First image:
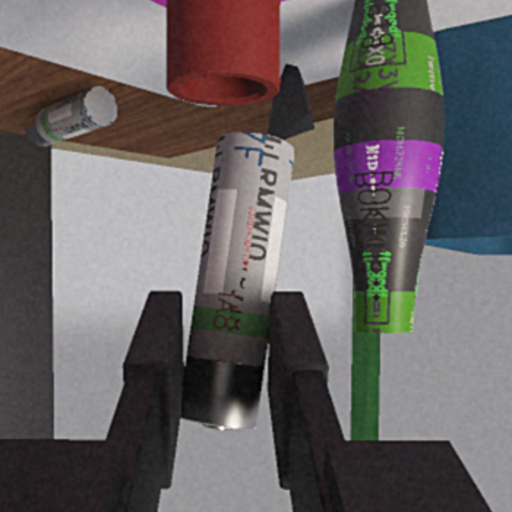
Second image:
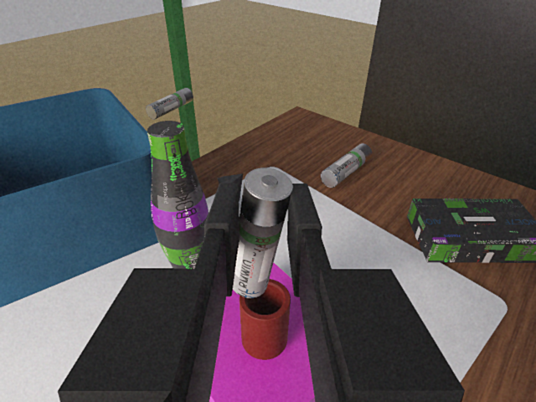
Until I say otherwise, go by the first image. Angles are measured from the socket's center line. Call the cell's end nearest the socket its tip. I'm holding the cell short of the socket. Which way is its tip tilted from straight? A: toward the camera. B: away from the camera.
B
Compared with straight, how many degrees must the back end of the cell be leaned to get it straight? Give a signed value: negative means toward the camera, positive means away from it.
+6°
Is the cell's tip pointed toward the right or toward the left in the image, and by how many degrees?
Toward the right, 8°
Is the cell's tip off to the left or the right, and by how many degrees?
The right, 8°
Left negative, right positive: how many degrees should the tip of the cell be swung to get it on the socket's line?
-8°
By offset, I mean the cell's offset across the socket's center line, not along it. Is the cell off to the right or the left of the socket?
It's off to the right.
